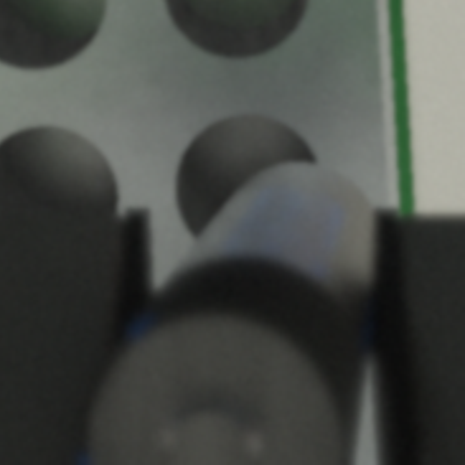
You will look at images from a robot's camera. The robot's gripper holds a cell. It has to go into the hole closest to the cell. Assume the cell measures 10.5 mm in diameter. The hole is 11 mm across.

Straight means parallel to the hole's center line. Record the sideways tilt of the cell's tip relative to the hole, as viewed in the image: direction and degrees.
Right, 5.4°
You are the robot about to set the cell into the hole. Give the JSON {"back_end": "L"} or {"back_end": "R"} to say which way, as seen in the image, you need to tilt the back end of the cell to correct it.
{"back_end": "R"}
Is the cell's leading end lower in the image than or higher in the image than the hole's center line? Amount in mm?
0 mm
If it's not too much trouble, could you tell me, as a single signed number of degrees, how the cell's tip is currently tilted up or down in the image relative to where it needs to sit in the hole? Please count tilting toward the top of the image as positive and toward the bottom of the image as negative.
-3.8°
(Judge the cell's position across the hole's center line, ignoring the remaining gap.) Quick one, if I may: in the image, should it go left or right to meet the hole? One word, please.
left
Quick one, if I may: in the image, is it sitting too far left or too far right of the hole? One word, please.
right
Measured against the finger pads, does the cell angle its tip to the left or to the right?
Right
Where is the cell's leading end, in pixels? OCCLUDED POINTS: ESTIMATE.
(300, 245)
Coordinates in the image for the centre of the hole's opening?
(248, 188)
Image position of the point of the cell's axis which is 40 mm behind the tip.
(226, 415)
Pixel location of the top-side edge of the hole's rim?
(248, 114)
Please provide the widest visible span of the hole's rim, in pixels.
147 px
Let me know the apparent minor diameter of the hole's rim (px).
146 px
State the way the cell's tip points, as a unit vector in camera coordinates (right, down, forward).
[0.10, 0.06, 0.99]
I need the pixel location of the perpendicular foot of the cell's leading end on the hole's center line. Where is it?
(245, 248)
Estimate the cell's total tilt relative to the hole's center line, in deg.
6.6°
